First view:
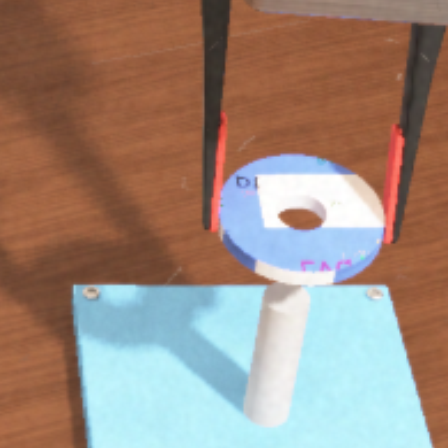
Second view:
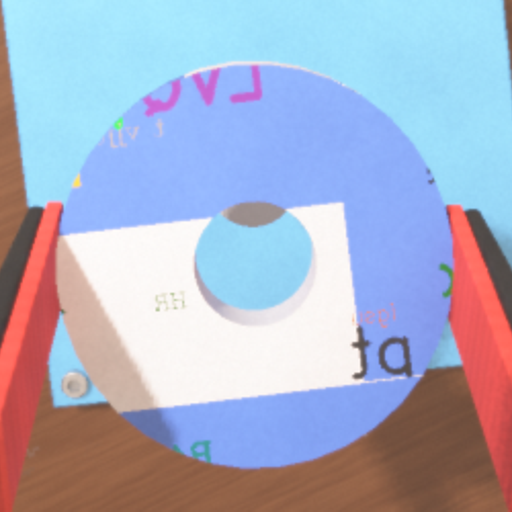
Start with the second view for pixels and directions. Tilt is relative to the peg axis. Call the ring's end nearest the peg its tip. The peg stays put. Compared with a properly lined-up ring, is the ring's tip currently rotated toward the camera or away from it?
The tip is rotated 5° away from the camera.
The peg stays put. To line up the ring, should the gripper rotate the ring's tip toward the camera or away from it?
Rotate the tip 5° toward the camera.
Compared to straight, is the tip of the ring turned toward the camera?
No
